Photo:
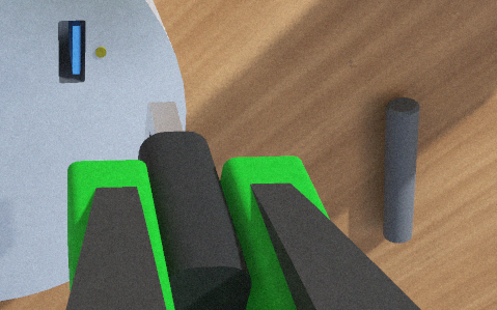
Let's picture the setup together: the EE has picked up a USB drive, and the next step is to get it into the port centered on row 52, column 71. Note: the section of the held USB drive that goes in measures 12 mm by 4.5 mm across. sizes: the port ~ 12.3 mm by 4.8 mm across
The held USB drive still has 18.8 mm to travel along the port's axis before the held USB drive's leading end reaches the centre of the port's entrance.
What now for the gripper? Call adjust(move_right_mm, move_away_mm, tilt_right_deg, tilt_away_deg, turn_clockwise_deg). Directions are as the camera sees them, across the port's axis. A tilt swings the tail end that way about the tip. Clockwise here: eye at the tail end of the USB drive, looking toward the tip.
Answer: adjust(-11.3, -8.1, 2, -1, 0)
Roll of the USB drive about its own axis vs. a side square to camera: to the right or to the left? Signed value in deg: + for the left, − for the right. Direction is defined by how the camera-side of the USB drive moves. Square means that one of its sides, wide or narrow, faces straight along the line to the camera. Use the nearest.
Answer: -15
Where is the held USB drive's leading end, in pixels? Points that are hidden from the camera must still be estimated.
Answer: [158, 132]
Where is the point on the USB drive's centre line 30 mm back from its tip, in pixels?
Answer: [189, 265]
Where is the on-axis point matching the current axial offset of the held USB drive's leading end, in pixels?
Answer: [80, 107]
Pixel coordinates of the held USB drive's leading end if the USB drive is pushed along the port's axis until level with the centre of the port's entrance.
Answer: [141, 75]
